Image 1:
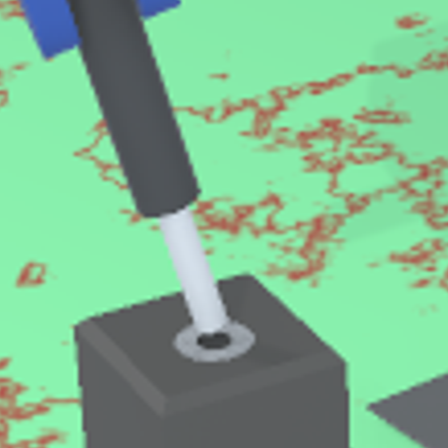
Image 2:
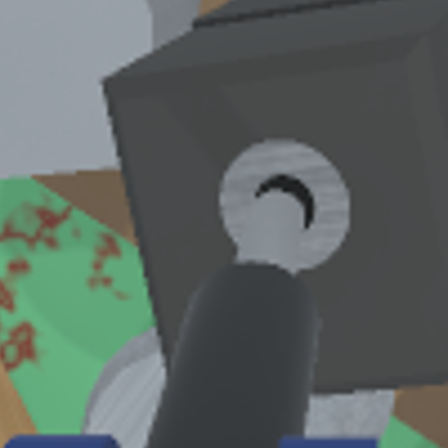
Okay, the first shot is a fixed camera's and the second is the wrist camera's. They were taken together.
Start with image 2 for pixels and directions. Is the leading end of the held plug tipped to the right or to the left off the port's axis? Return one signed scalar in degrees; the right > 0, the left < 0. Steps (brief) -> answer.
Leading end at (277, 214)
30 mm back along its center line: (232, 415)
If it were straight, that would be at (102, 379)
The difference has a component of 123.4 px to the right
At about 17.44 px/mm, that's 123.4 / 17.44 = 7.1 mm
Its back end leans asin(7.1 / 30) = 14° that way, so its leading end points to the left
Final answer: -14
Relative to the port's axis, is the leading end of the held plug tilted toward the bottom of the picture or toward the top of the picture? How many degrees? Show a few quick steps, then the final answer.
Leading end at (277, 214)
30 mm back along its center line: (232, 415)
If it were straight, that would be at (102, 379)
The difference has a component of 32.0 px toward the bottom of the picture
At about 17.32 px/mm, that's 32.0 / 17.32 = 1.8 mm
Its back end leans asin(1.8 / 30) = 3° that way, so its leading end points toward the top of the picture
Final answer: Up, 3 deg
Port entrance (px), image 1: (214, 341)
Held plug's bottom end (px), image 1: (213, 328)
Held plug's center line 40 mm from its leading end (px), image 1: (109, 32)
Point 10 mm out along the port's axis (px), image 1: (210, 267)
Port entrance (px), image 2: (284, 205)
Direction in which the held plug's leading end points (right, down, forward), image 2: [-0.03, -0.26, 0.97]
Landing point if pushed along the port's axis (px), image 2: (284, 207)
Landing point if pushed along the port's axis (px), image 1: (214, 340)
